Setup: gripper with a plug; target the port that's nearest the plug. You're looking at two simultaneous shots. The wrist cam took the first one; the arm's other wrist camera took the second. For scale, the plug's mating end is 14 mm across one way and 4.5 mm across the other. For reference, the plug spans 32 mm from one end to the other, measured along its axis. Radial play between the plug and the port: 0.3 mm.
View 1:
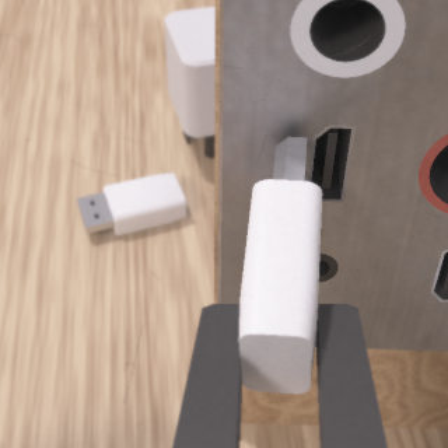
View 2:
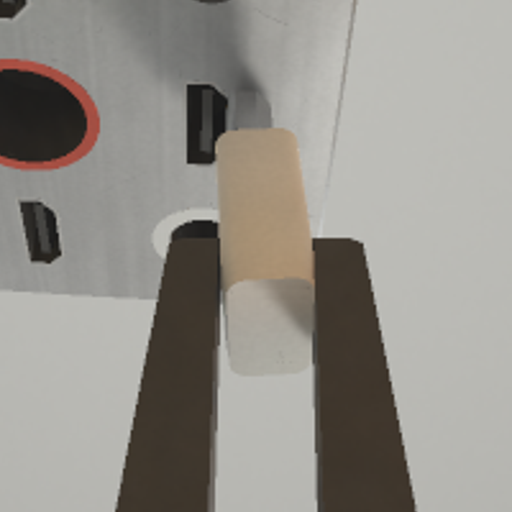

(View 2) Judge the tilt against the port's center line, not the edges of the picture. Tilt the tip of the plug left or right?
Right
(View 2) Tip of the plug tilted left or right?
Left
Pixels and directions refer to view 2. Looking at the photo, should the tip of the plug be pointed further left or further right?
It should be pointed further right.
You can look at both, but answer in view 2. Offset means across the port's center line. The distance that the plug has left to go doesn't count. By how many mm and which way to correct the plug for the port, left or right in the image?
6 mm left
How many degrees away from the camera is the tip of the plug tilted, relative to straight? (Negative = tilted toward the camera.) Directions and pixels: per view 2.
7°
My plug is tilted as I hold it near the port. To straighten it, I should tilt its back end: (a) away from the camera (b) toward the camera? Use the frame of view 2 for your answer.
a
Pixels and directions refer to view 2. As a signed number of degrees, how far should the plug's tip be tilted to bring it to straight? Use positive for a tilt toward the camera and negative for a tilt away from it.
+7°
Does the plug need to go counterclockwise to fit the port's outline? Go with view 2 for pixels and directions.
No
